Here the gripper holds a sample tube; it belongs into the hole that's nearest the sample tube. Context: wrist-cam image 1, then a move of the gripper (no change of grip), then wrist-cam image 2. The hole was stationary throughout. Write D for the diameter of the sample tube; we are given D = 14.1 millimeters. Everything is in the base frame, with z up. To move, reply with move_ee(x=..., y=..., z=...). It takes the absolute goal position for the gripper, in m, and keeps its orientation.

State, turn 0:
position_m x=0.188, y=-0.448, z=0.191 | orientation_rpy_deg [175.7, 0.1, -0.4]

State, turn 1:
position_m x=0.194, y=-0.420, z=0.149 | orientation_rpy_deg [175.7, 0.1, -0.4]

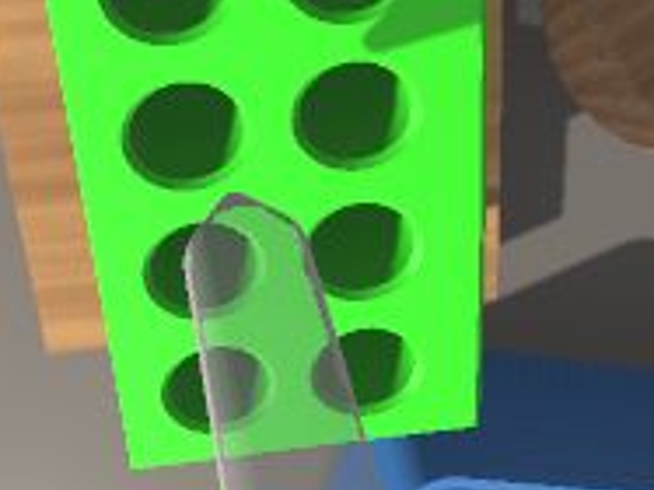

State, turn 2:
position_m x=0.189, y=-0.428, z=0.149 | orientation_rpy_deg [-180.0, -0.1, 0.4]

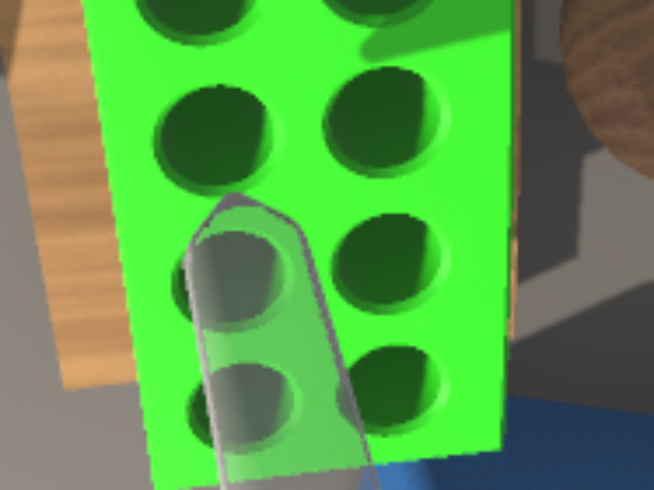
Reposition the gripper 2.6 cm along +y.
move_ee(x=0.189, y=-0.402, z=0.149)

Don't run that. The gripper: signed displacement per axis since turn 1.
x=-0.005, y=-0.008, z=0.000

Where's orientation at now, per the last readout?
[-180.0, -0.1, 0.4]

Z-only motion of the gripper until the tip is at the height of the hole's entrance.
move_ee(x=0.189, y=-0.428, z=0.132)
